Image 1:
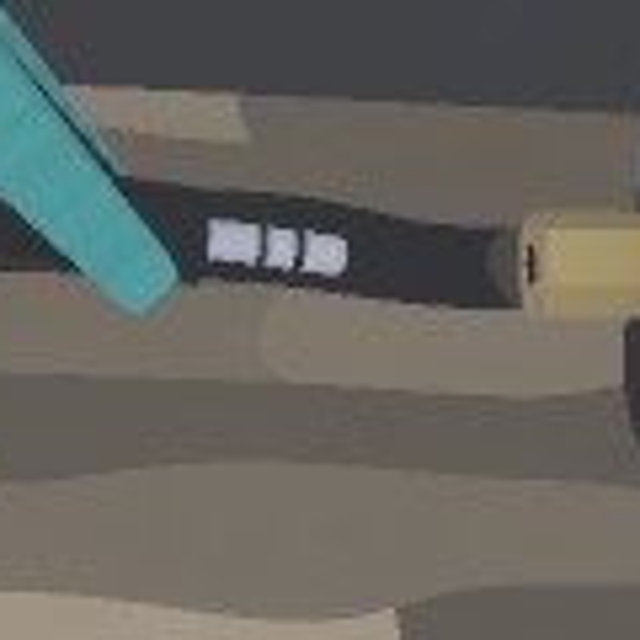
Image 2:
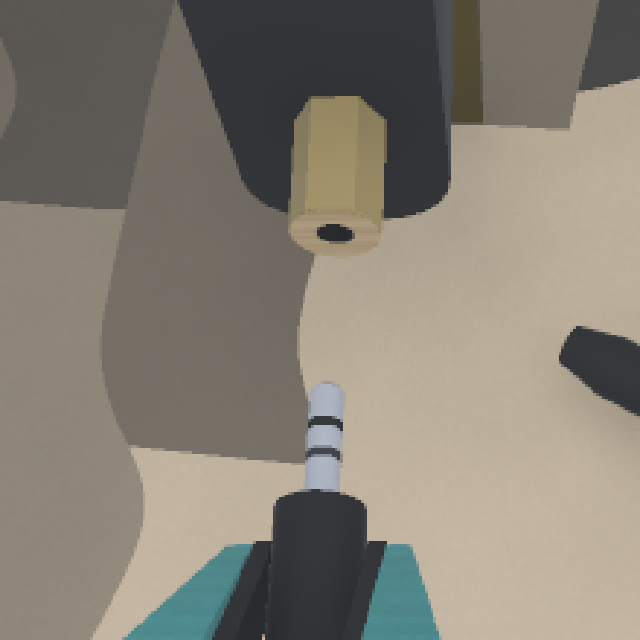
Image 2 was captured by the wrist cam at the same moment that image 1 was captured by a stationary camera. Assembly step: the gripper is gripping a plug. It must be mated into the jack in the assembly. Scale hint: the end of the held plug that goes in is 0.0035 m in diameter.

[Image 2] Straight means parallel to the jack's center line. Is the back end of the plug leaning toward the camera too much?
Yes
